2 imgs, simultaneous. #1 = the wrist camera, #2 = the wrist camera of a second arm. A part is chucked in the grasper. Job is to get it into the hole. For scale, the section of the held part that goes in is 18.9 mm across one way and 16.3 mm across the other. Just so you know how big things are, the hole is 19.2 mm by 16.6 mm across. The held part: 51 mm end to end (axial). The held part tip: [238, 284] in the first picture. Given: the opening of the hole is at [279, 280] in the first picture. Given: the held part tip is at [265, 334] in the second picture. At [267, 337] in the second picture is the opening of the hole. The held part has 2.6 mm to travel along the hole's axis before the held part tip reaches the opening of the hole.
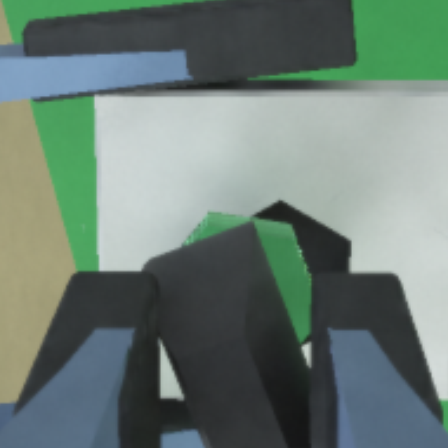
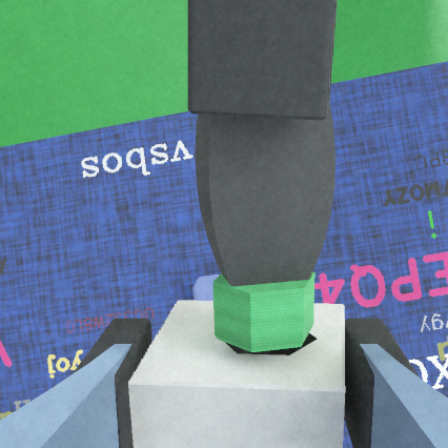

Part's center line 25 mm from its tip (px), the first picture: [236, 334]
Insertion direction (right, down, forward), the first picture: [0.00, -0.27, 0.96]
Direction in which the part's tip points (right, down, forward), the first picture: [0.00, -0.27, 0.96]
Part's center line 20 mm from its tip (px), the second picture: [264, 226]
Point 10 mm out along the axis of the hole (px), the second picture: [267, 287]
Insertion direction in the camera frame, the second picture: [0.01, 0.91, 0.42]
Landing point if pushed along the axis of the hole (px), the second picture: [265, 347]
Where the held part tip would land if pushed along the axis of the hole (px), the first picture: [239, 280]
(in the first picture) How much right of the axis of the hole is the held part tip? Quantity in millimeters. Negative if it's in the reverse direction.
-4.8
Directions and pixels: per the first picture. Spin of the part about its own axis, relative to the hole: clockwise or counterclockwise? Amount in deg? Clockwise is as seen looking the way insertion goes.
21° counterclockwise
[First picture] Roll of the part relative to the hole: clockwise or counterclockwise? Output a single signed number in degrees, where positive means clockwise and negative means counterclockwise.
-21
